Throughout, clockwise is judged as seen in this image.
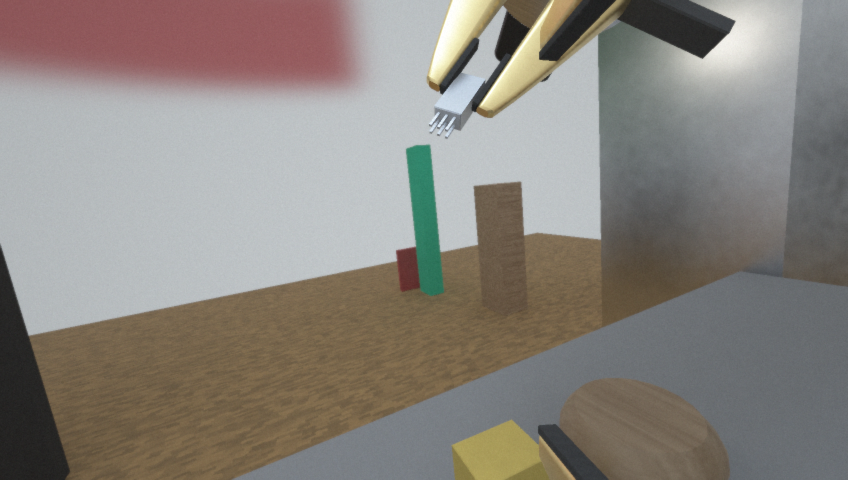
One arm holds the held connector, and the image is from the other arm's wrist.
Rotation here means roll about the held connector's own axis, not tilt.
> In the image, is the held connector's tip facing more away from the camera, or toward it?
Toward

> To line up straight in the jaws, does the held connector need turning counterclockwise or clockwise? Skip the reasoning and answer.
Clockwise
